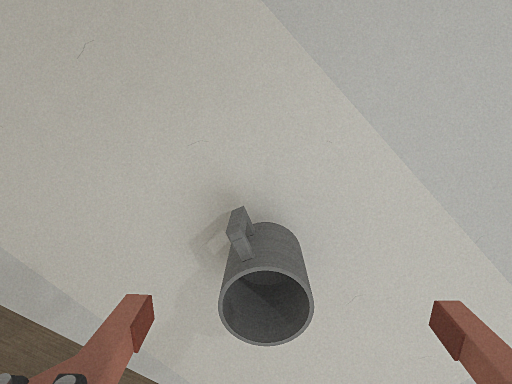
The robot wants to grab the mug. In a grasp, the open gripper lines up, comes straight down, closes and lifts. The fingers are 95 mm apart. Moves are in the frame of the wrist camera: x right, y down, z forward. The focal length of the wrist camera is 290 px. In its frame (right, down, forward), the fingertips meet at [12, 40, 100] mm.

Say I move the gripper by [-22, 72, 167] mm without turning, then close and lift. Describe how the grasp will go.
A finger catches its edge, and pushes it aside.

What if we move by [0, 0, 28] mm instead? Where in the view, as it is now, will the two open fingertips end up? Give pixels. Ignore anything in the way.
[175, 282] and [392, 286]

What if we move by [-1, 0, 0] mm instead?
[150, 306] and [427, 312]

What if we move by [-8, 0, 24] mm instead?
[154, 284] and [376, 288]
